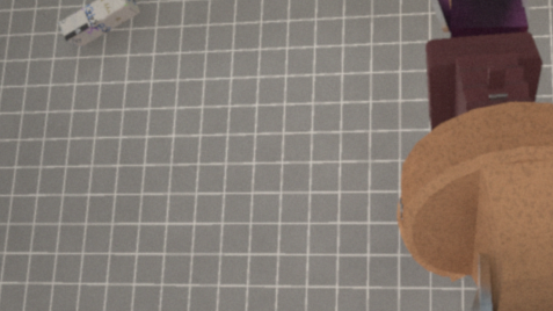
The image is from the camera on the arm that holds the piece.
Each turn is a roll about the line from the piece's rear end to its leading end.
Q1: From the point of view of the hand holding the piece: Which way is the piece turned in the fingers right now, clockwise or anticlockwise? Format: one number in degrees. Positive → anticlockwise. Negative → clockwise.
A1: -1.8
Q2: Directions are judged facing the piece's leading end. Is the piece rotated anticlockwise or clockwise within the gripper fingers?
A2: anticlockwise
